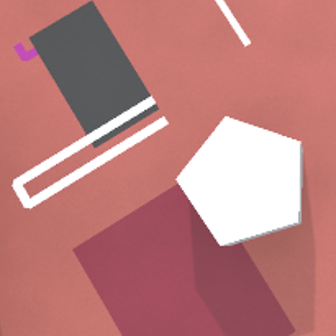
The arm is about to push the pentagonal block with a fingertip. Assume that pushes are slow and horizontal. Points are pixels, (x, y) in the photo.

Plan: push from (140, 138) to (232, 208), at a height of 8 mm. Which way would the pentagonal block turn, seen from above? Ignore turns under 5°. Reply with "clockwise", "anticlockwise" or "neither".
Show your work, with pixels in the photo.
In the photo, it goes mostly right.
The center of mass is at (247, 183).
The push's line passes below the center of mass.
Pushing right, below the center of mass, turns it counterclockwise.
Answer: anticlockwise
